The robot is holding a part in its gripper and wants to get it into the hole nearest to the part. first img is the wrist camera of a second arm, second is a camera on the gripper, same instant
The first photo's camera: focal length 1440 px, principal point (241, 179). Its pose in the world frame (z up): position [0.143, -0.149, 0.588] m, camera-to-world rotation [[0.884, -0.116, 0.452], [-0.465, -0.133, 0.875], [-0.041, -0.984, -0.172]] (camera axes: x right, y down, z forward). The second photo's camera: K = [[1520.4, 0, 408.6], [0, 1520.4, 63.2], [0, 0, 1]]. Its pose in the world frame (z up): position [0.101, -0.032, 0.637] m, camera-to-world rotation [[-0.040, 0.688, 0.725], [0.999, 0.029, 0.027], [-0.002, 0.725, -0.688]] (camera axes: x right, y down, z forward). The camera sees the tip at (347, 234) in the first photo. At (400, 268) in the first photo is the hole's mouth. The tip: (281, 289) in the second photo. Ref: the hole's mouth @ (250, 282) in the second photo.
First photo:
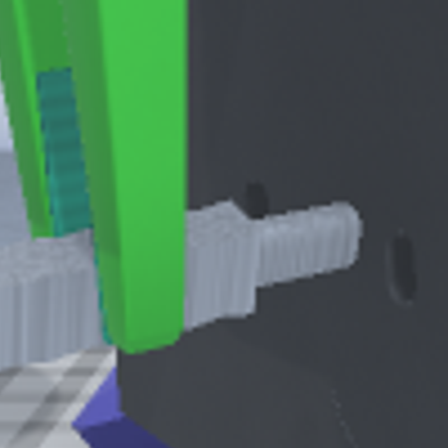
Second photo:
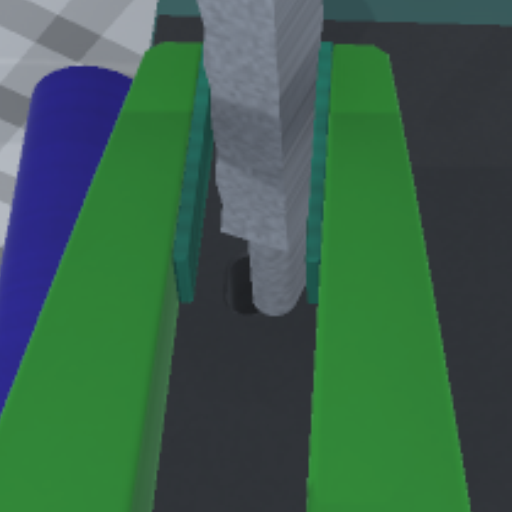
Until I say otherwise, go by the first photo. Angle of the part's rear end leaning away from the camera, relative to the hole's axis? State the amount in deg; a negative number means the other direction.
-0.5
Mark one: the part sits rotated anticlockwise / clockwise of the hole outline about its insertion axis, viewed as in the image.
clockwise
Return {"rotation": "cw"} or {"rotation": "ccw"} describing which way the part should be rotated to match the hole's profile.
{"rotation": "ccw"}
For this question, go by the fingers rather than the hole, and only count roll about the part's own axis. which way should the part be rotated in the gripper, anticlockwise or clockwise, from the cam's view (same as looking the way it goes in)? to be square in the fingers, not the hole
anticlockwise
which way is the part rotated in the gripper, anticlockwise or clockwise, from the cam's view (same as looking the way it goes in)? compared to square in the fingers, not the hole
clockwise
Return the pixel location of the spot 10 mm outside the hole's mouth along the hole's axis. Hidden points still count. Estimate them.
(305, 285)
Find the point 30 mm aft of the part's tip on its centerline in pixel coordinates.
(39, 300)
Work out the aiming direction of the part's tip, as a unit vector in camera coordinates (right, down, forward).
[0.87, -0.16, 0.46]
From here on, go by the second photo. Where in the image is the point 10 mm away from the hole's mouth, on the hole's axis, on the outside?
(245, 214)
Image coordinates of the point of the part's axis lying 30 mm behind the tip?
(264, 36)
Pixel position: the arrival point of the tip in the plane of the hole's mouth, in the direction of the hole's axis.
(282, 312)
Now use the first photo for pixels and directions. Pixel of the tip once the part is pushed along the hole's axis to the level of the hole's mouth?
(381, 228)
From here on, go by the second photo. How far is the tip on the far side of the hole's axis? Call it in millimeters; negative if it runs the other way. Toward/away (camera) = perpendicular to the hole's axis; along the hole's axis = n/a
-3.5
